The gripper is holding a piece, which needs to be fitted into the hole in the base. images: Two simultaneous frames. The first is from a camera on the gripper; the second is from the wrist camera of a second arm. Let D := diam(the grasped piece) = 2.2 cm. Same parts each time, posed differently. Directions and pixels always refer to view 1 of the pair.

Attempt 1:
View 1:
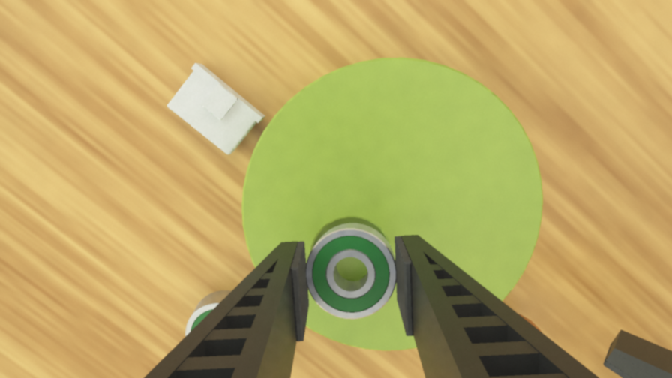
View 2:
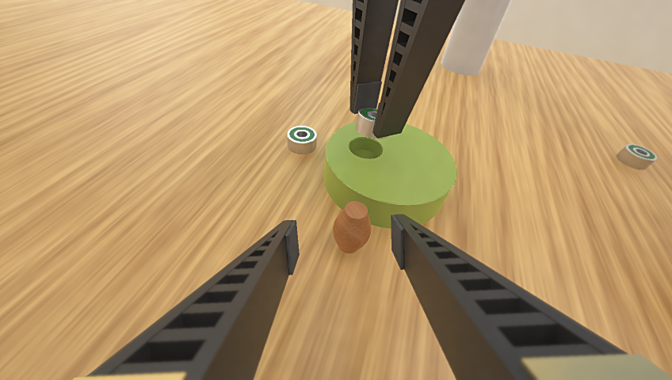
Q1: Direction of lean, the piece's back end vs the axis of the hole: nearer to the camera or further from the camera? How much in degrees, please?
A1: 9° nearer

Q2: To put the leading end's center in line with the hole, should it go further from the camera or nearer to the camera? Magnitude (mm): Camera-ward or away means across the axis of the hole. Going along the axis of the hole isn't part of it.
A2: 1.9 mm further

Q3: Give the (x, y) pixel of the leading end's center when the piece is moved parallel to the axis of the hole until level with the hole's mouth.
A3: (350,249)

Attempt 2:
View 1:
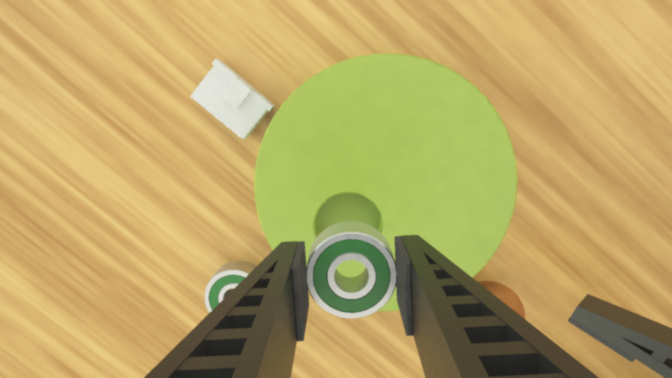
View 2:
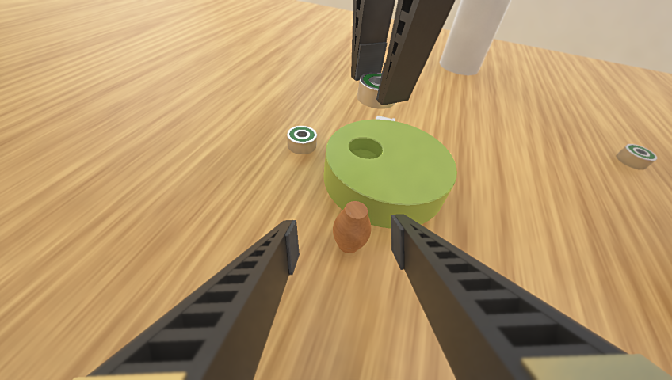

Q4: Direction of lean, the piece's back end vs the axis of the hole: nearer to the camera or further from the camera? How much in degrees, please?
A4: 0°

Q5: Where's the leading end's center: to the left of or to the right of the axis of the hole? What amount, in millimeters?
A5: 0.0 mm

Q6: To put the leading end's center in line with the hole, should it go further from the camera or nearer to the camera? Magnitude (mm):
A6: 0.0 mm

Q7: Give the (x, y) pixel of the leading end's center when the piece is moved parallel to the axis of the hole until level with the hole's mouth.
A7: (348,226)

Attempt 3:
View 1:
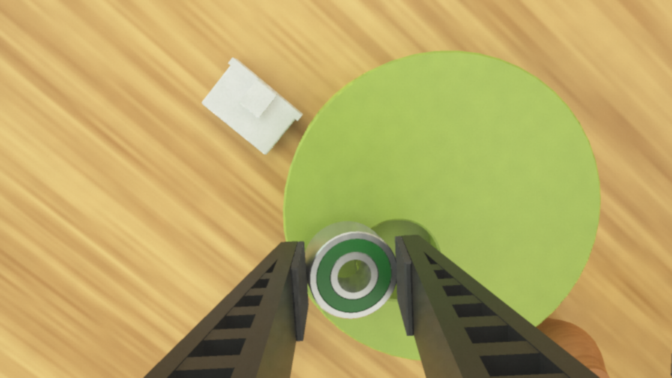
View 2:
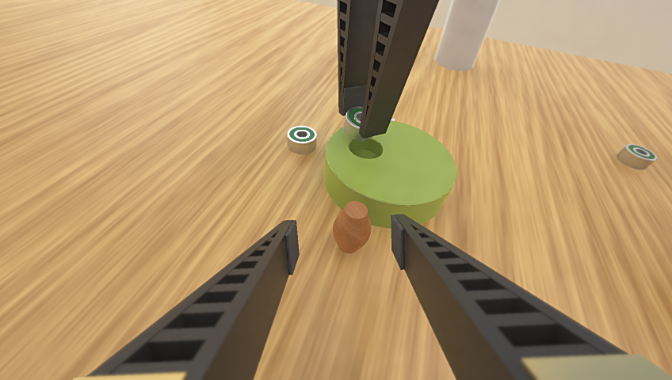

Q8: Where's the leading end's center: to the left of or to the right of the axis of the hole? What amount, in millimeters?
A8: 13.5 mm left

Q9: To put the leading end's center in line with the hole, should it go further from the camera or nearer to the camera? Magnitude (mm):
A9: 5.1 mm further

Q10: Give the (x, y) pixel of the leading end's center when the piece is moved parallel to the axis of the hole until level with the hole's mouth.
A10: (344,256)

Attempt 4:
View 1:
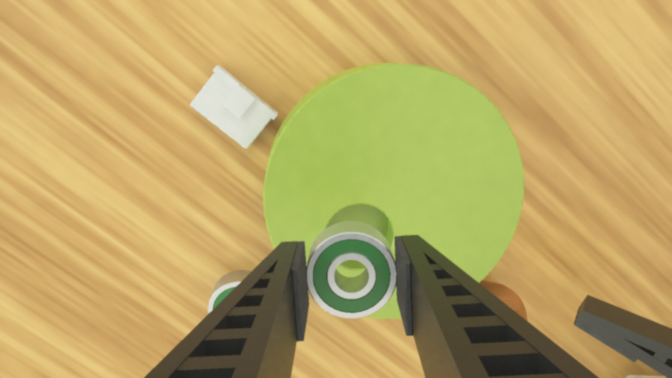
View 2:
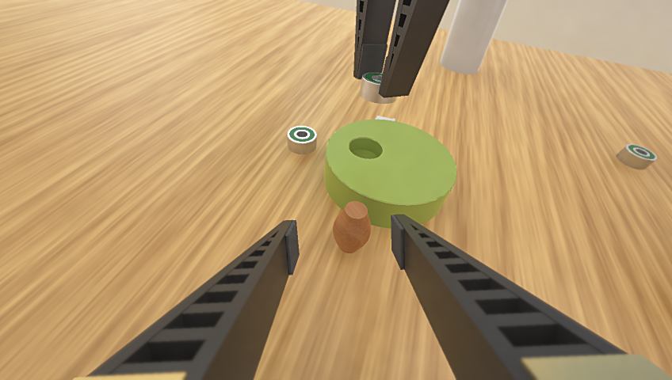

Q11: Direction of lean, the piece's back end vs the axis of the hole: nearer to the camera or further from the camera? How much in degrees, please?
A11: 5° nearer

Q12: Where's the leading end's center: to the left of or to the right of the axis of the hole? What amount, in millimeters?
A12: 4.7 mm left

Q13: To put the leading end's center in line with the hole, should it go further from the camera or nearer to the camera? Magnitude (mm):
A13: 7.0 mm further

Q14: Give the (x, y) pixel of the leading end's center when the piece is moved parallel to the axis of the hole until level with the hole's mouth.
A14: (339,222)

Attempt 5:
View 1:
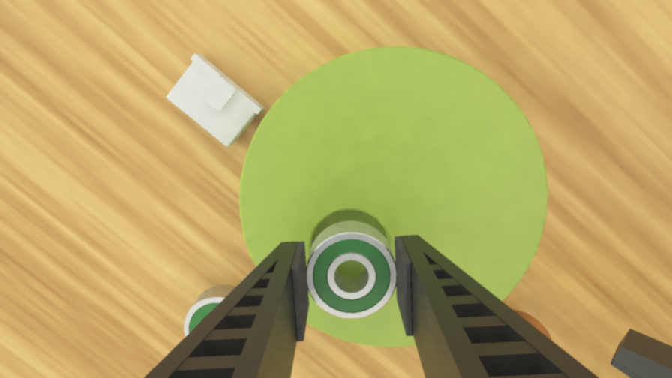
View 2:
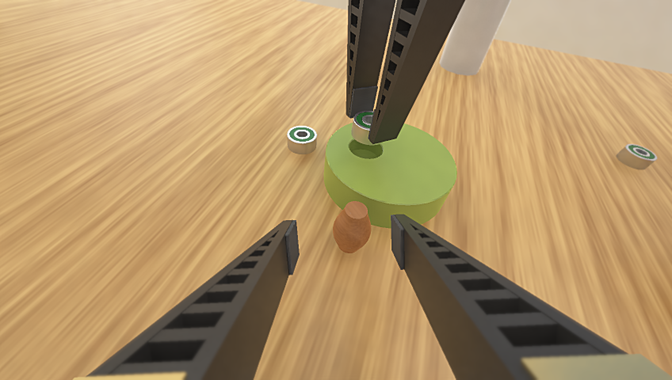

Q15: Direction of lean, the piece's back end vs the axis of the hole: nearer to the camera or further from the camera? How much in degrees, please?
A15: 0°

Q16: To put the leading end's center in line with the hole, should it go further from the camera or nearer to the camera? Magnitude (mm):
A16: 0.1 mm nearer

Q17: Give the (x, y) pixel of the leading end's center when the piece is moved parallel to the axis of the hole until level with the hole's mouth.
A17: (350,249)

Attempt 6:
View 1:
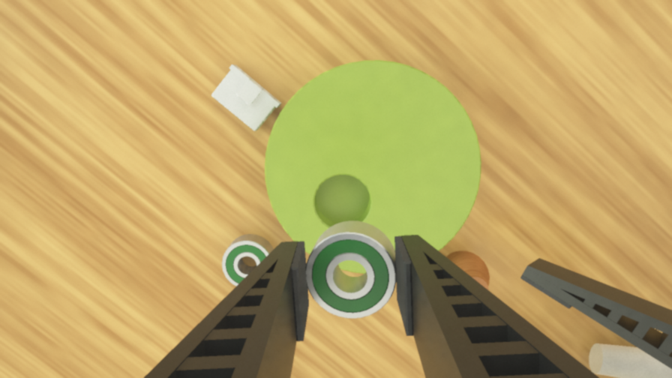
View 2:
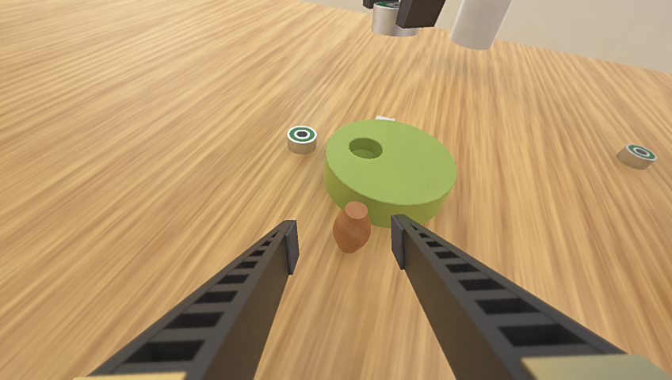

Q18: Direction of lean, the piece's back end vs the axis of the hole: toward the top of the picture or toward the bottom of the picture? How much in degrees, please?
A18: 1° down

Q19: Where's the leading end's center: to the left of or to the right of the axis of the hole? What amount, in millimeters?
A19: 2.8 mm right

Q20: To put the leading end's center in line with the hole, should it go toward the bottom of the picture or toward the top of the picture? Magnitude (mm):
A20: 0.4 mm down

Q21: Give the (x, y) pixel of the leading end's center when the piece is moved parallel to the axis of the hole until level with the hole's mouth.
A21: (349,201)
